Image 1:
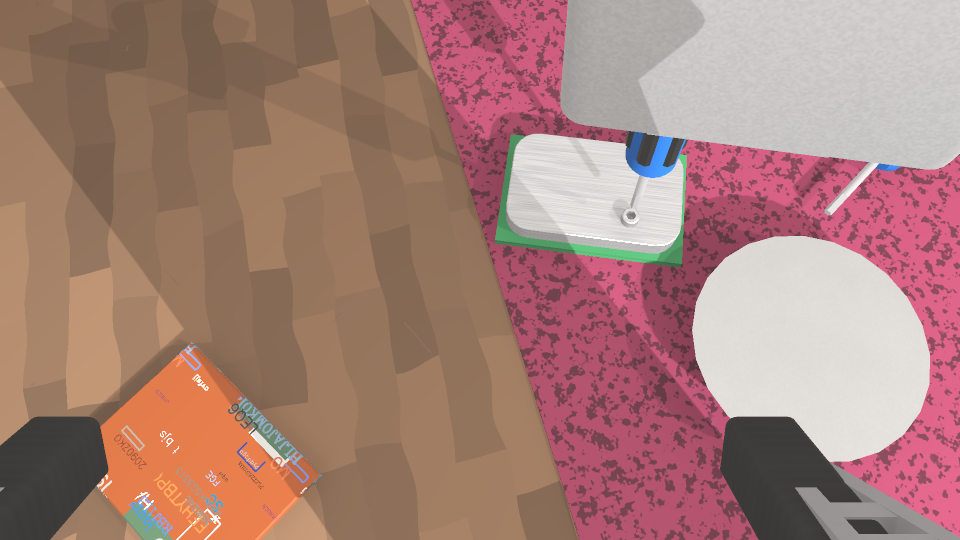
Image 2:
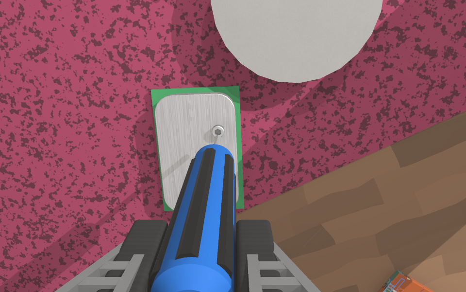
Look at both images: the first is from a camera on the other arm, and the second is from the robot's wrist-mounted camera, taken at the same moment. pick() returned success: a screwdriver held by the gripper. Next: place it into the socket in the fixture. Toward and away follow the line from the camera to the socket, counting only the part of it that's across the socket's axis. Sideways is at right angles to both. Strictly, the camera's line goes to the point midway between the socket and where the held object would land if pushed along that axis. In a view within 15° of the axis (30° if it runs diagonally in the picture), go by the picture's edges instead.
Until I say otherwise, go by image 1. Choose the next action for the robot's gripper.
Tilt the screwdriver's back end 2.4° right, pivoting on its tip. Roll it 2.6° counterclockwise, as seen from its back end. Move the screwdriver 0.8 mm farther from the camera. Then push it straight in.
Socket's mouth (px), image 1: (631, 215)
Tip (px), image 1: (634, 205)
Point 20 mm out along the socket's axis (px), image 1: (642, 189)
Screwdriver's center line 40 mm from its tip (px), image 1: (654, 146)
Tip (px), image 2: (218, 137)
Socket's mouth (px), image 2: (217, 132)
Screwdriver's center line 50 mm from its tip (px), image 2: (211, 179)
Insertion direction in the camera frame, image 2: [0.02, -0.27, 0.96]
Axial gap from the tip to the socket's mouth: 9.1 mm
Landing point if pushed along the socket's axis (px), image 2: (219, 133)
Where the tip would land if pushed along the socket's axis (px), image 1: (629, 216)
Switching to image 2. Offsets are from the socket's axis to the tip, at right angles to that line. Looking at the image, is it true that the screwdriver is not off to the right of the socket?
No
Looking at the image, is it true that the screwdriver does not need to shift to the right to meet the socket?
Yes
